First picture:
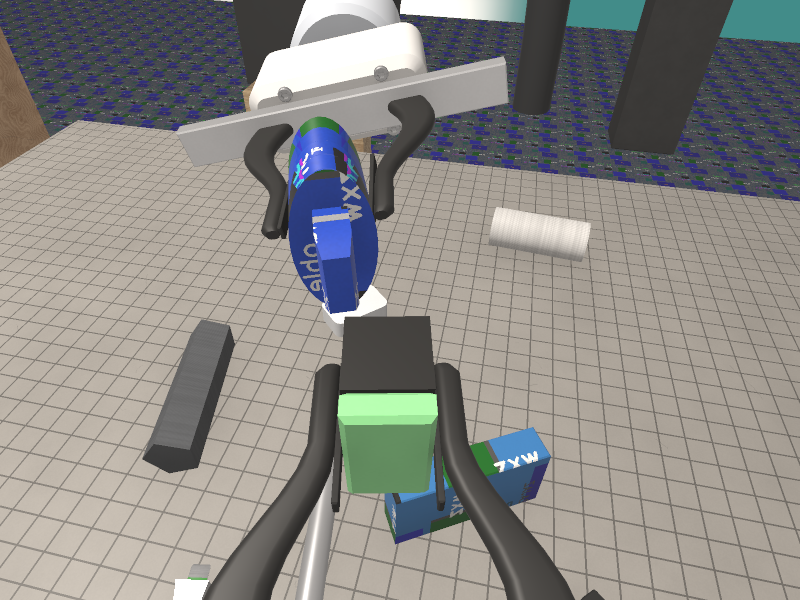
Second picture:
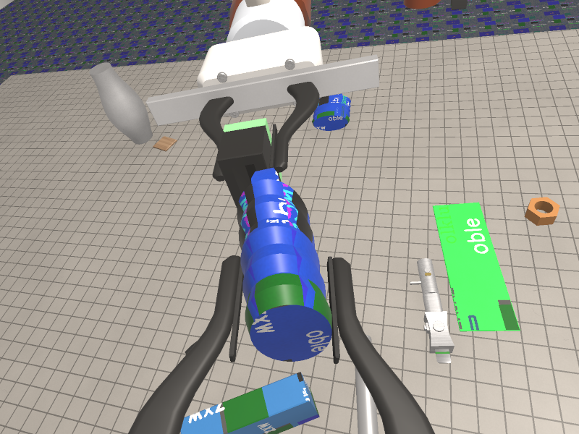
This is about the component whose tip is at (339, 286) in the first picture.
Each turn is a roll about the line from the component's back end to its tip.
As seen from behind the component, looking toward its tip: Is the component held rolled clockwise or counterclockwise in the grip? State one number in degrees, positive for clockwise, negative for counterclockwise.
-10
